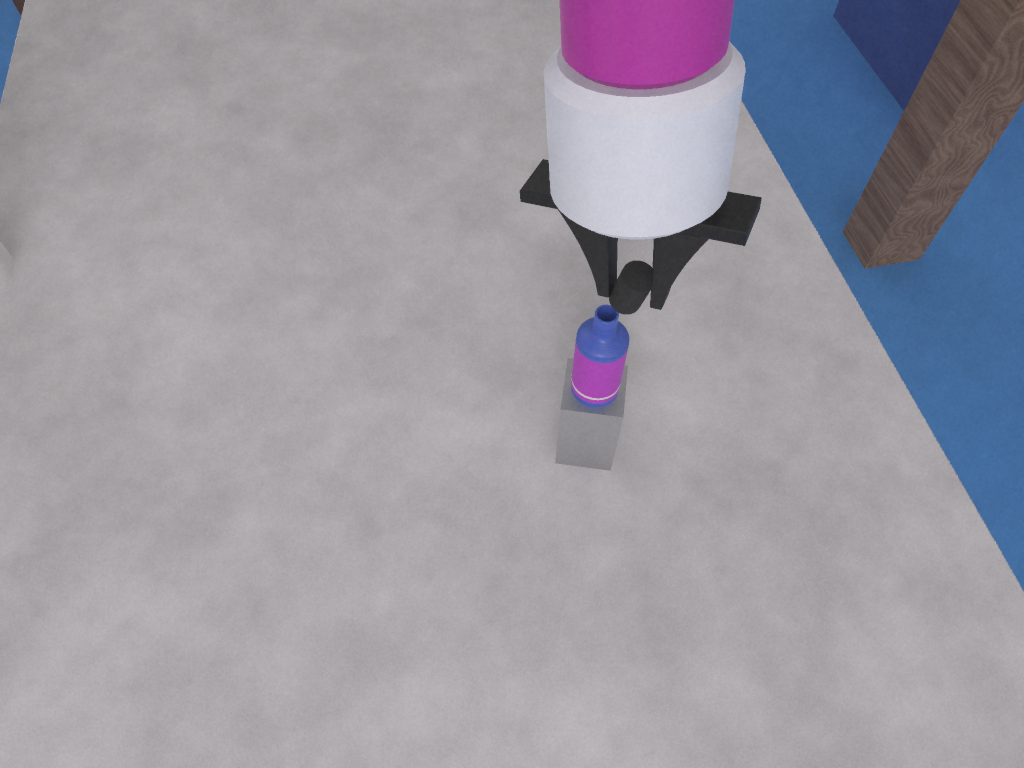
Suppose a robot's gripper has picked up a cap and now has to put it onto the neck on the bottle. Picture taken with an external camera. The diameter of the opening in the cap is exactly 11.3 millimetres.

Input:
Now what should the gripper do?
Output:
Tilt the cap's upper end 9° to the left and 11° away from the viewer, pivoting on its leading end. Move the cap 6.7 mm to the left and 0.9 mm away from the viewer. Then slide it straight on.
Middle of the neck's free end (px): (606, 313)
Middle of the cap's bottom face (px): (624, 299)
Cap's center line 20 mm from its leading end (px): (637, 278)
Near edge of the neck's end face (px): (605, 323)
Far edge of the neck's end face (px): (608, 304)
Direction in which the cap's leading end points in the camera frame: [-0.12, 0.33, 0.94]
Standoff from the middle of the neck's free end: 12.5 mm
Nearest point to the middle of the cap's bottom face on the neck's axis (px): (609, 295)
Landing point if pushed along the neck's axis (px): (621, 317)
